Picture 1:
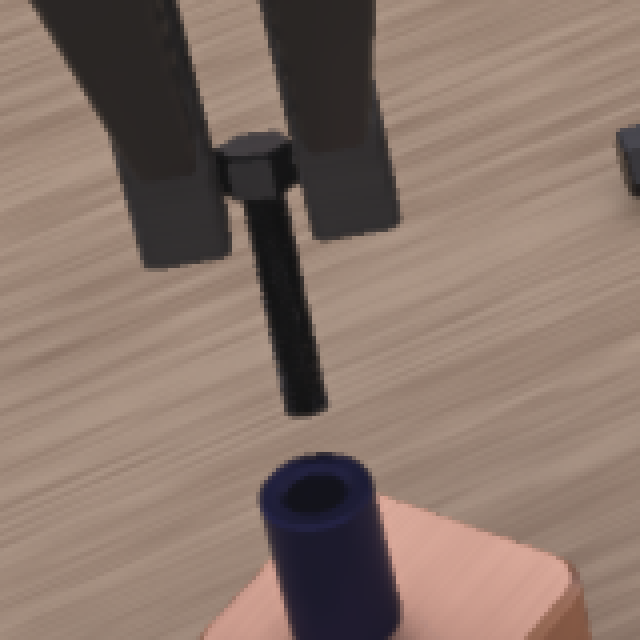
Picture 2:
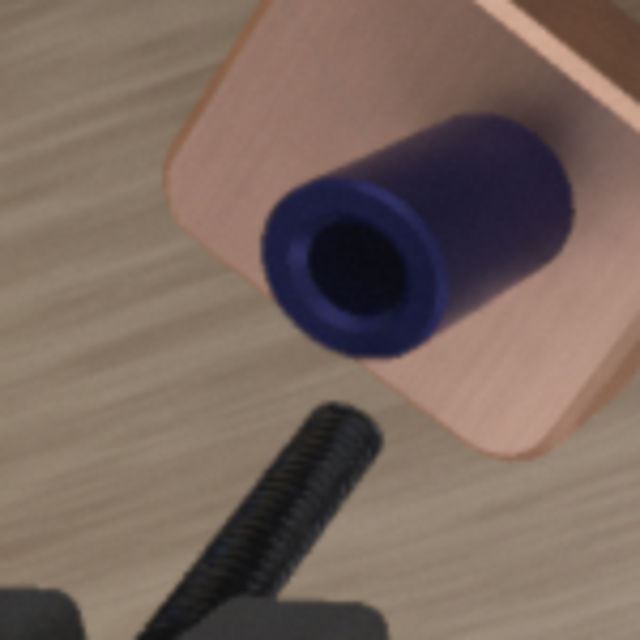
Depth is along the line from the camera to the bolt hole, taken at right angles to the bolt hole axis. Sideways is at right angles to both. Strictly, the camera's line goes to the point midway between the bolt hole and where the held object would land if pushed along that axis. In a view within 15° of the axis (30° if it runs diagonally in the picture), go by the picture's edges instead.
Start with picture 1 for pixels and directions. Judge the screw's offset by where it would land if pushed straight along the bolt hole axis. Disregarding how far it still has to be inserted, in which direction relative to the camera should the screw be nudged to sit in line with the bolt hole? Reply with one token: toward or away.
toward
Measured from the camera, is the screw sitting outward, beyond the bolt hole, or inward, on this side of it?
Outward
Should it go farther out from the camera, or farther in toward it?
Farther in toward the camera, 7.8 mm.
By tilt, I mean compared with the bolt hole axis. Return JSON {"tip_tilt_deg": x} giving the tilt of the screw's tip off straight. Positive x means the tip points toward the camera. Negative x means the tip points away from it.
{"tip_tilt_deg": 18}
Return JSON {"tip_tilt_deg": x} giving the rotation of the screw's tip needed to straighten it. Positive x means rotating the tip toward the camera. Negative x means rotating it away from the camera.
{"tip_tilt_deg": -18}
